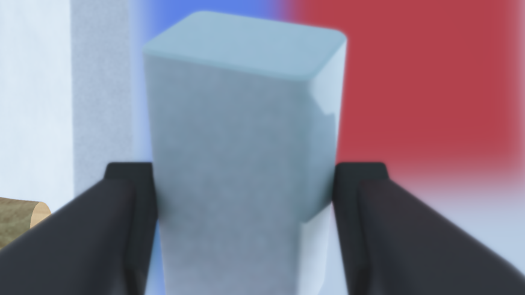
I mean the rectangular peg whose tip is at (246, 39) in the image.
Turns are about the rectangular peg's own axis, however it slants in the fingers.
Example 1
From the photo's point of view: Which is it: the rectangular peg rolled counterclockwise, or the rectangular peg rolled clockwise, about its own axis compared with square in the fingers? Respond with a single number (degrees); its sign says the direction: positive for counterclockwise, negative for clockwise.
-24
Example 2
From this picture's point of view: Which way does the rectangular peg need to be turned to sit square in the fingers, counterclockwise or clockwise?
counterclockwise
